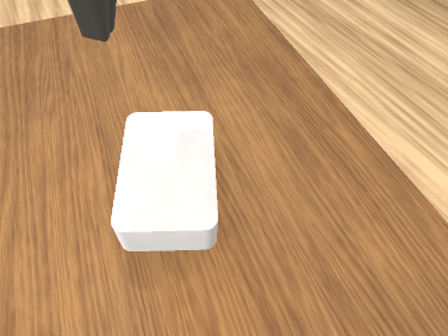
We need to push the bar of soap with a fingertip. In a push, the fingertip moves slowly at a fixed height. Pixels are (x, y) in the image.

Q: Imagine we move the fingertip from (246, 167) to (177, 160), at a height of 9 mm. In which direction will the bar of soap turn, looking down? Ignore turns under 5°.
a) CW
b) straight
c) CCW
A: c
